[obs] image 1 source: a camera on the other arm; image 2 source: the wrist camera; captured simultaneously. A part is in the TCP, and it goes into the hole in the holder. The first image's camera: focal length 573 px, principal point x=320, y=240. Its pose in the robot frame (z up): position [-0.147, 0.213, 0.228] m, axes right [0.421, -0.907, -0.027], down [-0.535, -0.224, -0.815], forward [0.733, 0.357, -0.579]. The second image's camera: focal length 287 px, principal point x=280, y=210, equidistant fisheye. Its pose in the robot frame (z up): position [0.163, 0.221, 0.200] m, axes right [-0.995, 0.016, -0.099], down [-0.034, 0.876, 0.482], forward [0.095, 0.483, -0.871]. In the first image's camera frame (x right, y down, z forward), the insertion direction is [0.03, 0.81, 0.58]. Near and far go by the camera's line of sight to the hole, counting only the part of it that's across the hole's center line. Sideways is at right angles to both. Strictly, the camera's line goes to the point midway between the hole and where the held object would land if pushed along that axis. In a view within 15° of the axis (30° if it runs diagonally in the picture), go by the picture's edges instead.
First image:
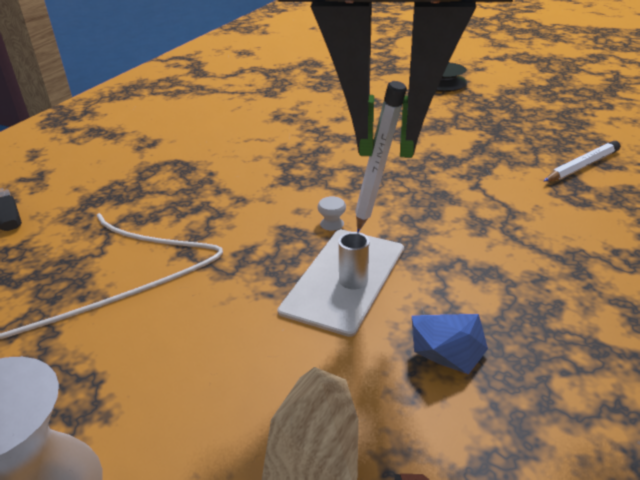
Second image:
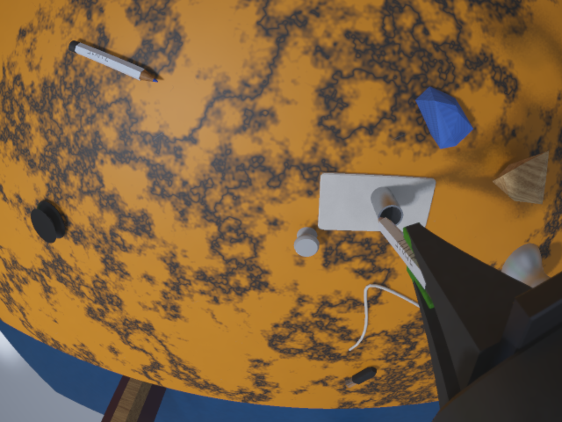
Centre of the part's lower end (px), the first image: x=358, y=232
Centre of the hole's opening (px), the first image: x=353, y=240
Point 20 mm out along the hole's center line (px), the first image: x=354, y=211
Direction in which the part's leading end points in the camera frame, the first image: [-0.15, 0.72, 0.68]
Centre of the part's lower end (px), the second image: x=378, y=217
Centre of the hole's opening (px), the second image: x=390, y=216
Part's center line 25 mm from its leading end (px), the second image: x=389, y=230
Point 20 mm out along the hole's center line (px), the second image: x=397, y=232
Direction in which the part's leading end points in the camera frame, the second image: [0.05, -0.28, 0.96]
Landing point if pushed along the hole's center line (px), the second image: x=378, y=217
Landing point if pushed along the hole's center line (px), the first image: x=358, y=232
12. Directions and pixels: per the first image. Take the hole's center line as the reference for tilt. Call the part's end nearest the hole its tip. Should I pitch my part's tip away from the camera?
No.
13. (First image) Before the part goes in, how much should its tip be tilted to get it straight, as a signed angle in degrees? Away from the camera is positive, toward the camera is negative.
-7.7°
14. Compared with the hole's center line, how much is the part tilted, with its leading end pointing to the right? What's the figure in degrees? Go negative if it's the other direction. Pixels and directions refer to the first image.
-10.6
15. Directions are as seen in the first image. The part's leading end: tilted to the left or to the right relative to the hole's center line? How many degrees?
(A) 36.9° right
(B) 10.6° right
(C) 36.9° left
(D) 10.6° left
D
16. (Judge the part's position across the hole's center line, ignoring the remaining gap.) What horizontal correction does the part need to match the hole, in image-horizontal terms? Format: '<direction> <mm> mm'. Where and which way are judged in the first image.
left 2.4 mm
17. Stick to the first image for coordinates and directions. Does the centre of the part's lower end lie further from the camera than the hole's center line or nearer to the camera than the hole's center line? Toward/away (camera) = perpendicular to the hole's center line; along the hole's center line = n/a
Further
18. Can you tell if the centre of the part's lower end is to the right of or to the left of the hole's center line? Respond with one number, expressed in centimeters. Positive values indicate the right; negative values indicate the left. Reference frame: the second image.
-0.80
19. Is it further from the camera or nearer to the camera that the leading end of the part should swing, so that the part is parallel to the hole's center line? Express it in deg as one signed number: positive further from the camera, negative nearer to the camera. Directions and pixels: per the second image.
-9.7
